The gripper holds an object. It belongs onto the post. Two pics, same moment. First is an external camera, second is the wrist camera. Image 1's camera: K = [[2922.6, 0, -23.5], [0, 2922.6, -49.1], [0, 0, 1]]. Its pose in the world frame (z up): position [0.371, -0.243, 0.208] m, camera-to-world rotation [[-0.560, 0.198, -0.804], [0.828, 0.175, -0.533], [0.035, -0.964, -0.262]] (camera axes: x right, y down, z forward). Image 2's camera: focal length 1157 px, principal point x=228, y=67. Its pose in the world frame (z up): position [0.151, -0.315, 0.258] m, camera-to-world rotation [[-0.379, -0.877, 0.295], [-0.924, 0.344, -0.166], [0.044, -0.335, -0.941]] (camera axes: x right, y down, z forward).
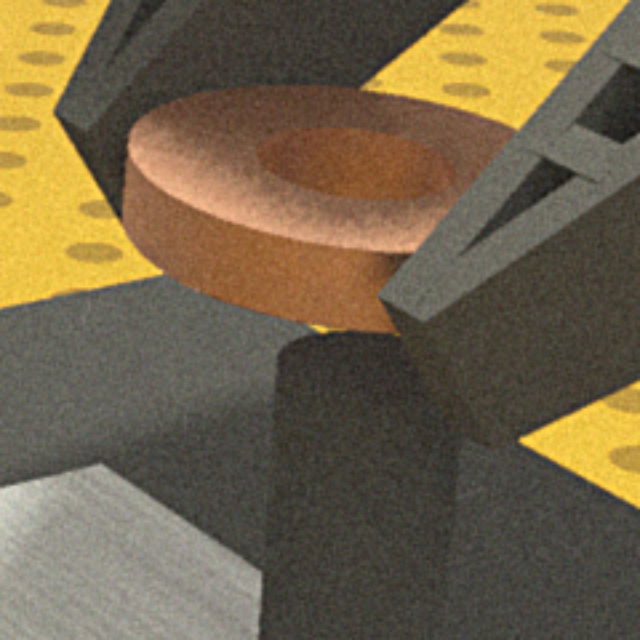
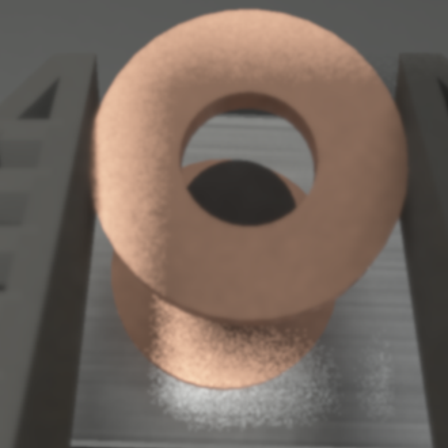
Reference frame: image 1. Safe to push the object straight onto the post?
Not yet. Swing the object's upper end 2.3 deg left, pivoting on its leading end. Shift the object 2.6 mm right and 1.6 mm to the far side. Then slide it straight on.
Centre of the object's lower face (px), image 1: x=347, y=240
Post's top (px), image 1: x=371, y=366
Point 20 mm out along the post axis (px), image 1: x=389, y=124
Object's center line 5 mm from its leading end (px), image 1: x=354, y=179
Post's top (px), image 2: x=238, y=218
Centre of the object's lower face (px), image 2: x=247, y=171
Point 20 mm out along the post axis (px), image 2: x=248, y=177
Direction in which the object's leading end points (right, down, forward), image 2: [0.00, 0.32, 0.95]
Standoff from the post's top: 10.9 mm
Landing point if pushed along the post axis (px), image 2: x=242, y=194
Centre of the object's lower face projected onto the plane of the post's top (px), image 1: x=337, y=371
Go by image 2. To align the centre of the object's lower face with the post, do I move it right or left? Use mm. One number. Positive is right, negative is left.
-0.5
